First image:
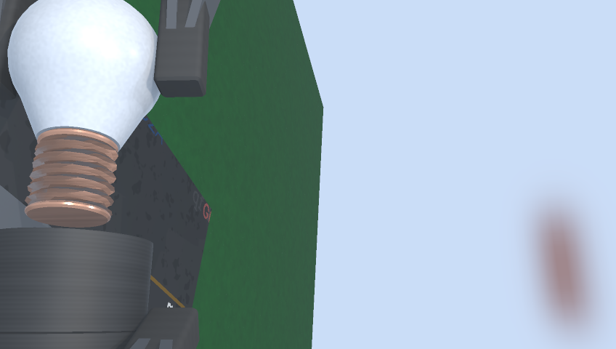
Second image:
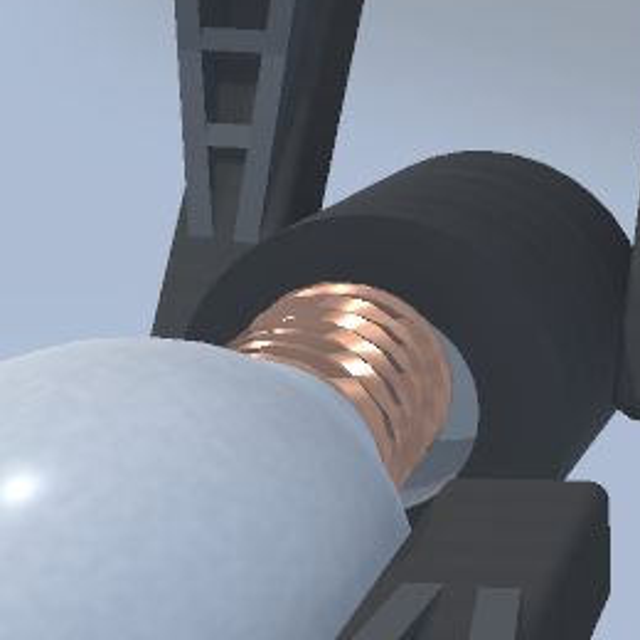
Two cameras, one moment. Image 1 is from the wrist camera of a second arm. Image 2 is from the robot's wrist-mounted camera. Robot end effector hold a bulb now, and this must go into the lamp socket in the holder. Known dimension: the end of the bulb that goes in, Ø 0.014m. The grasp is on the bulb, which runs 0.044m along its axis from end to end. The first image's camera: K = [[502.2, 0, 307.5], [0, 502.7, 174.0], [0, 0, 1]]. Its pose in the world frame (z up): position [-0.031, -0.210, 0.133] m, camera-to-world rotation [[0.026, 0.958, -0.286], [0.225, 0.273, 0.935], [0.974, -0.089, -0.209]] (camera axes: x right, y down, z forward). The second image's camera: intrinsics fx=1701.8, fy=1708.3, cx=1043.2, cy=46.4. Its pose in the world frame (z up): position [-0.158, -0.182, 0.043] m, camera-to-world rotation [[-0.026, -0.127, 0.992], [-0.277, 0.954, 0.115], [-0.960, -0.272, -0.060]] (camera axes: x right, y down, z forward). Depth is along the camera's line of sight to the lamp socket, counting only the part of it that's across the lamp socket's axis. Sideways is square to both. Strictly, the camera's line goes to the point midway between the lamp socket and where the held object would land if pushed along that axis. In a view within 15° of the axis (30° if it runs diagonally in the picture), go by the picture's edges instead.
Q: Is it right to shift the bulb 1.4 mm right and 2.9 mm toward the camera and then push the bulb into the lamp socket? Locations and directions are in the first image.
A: Not yet. That move goes the wrong way. Tilt the bulb's back end 5° toward the camera, pivoting on its leading end. Shift the bulb 1.4 mm right and 2.9 mm away from the camera. Then guide it straight in.
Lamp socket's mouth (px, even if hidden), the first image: [74, 240]
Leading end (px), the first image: [68, 217]
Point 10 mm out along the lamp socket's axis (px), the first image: [81, 186]
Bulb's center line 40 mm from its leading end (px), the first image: [96, 24]
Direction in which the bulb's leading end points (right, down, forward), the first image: [0.03, 0.93, -0.36]
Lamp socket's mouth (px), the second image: [371, 408]
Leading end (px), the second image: [351, 378]
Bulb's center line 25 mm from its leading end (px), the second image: [168, 571]
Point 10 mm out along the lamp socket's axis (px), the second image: [307, 462]
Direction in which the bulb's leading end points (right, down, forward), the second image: [-0.03, -0.20, 0.98]
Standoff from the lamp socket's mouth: 3.5 mm
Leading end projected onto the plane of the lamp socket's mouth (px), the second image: [371, 362]
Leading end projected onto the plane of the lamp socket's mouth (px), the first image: [65, 238]
